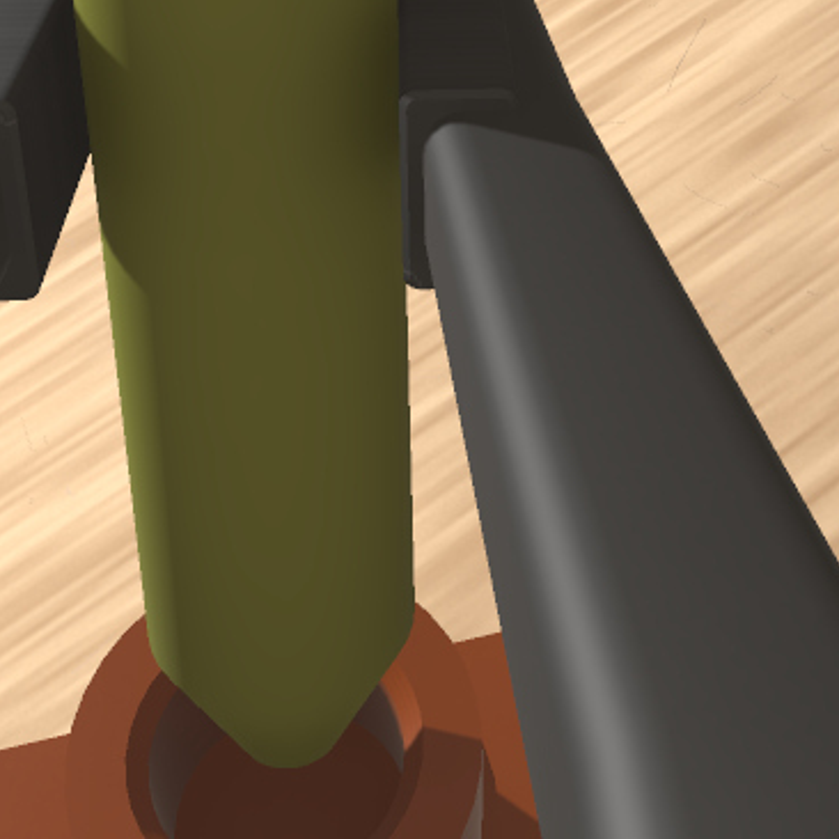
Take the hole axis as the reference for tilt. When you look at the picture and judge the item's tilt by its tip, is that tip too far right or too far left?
The tip is too far left.

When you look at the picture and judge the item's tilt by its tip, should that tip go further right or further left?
The tip should go further right.

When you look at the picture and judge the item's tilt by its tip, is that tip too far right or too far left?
The tip is too far left.

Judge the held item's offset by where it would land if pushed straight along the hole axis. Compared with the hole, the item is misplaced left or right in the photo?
Right

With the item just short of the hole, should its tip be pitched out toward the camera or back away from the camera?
Back away from the camera
